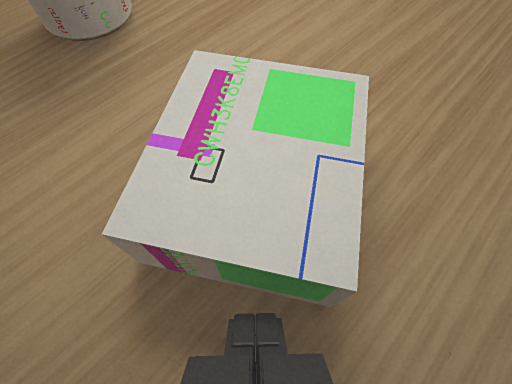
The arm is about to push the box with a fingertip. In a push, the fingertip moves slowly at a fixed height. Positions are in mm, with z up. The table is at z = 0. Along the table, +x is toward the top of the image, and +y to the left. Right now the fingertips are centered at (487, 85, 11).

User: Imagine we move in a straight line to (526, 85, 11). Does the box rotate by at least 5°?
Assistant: No.

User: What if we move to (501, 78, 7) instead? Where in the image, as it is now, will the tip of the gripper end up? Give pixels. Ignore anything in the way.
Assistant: (271, 304)

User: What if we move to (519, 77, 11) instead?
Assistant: (271, 263)
